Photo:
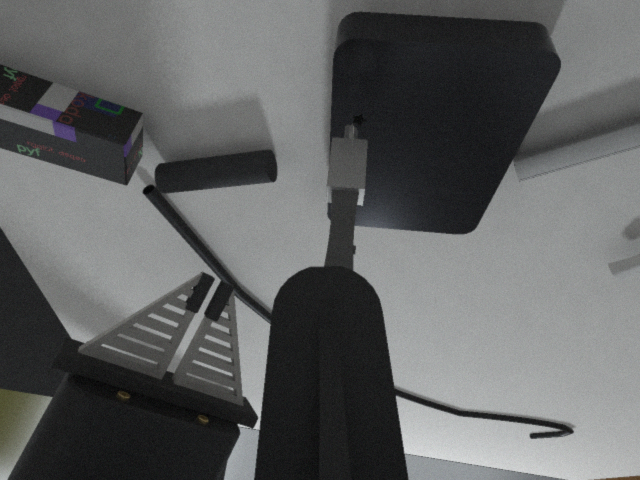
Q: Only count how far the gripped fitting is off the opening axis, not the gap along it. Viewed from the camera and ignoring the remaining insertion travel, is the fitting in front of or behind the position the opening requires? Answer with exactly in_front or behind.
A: in_front
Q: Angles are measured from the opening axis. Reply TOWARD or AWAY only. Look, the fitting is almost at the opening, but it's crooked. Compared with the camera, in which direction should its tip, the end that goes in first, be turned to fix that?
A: AWAY
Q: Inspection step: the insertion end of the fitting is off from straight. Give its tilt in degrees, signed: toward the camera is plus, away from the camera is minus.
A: 3°
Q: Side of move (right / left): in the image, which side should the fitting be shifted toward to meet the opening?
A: Right
